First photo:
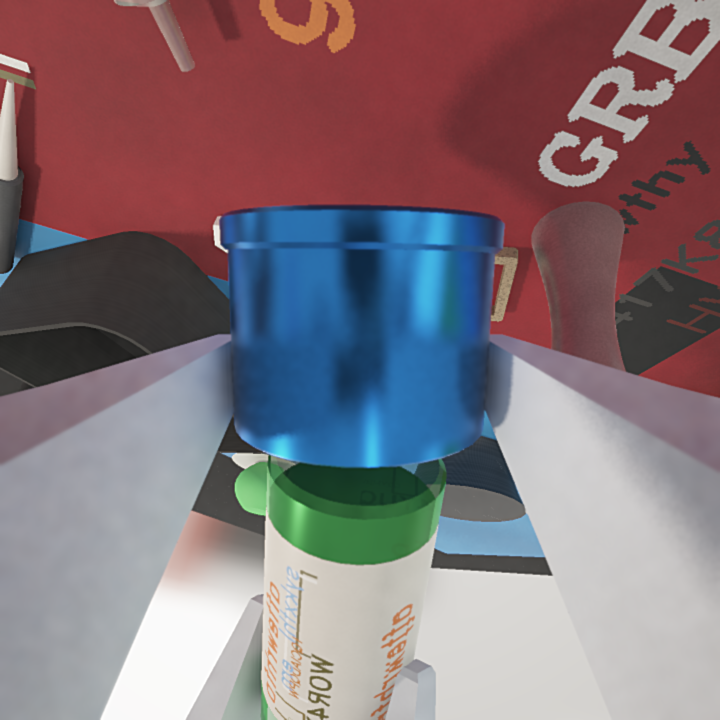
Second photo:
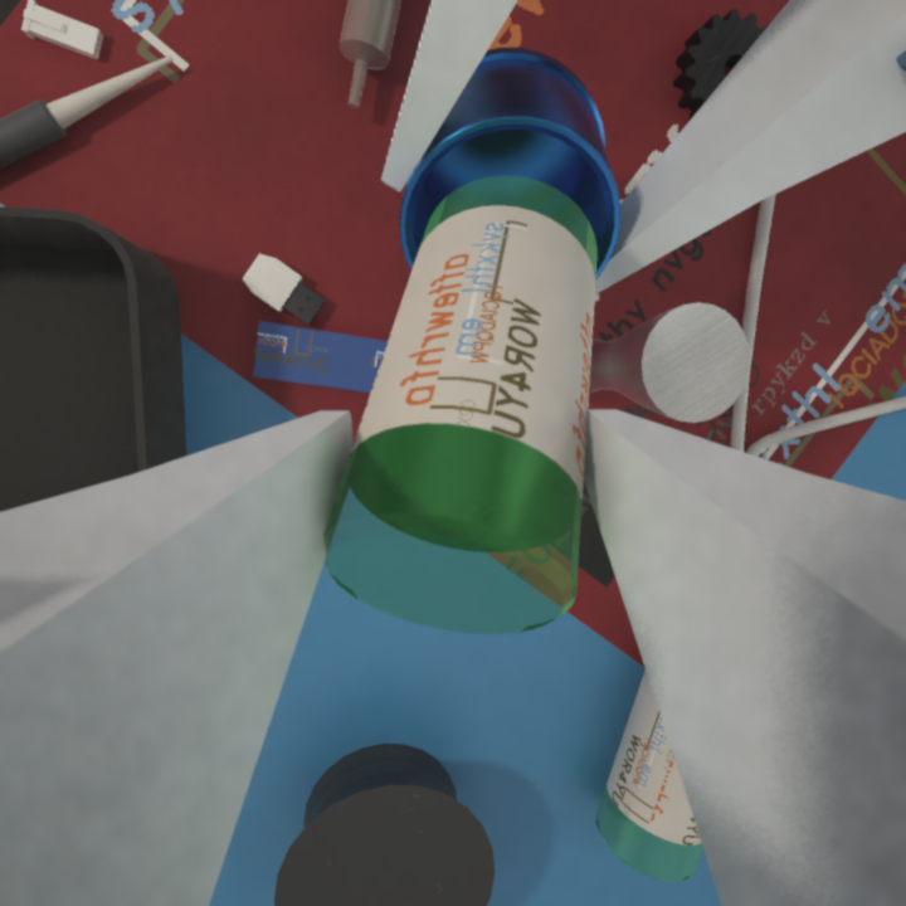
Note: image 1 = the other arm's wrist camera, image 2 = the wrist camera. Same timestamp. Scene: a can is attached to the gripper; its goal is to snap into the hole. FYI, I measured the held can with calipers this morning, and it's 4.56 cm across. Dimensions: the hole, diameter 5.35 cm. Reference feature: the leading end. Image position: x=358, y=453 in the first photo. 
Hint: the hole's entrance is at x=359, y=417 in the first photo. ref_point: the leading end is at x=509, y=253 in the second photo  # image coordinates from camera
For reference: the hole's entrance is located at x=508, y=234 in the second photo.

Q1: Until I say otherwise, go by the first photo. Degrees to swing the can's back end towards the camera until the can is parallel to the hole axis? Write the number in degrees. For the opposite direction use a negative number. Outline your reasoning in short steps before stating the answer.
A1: Leading end at x=358, y=453
50 mm back along its center line: x=343, y=601
If it were straight, that would be at x=356, y=623
The difference has a component of 19.8 px away from the camera
At about 2.53 px/mm, that's 19.8 / 2.53 = 7.8 mm
Its back end leans asin(7.8 / 50) = 9° that way, so its leading end points towards the camera
Answer: 9
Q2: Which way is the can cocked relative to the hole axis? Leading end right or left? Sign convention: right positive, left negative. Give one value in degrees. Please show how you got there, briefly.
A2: Leading end at x=358, y=453
50 mm back along its center line: x=343, y=601
If it were straight, that would be at x=356, y=623
The difference has a component of 13.8 px left
At about 3.52 px/mm, that's 13.8 / 3.52 = 3.9 mm
Its back end leans asin(3.9 / 50) = 4° that way, so its leading end points right
Answer: 4
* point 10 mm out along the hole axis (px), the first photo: x=358, y=454
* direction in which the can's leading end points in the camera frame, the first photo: [0.09, -0.93, -0.35]
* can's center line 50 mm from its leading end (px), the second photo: x=481, y=394
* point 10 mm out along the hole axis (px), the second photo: x=510, y=253
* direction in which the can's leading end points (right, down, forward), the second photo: [0.17, -0.80, 0.57]
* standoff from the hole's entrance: 9.7 mm
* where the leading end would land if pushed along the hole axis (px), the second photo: x=508, y=234
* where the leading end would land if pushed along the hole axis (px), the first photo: x=358, y=417
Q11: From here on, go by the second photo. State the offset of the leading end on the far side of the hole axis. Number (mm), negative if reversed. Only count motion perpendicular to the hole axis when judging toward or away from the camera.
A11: 0.0
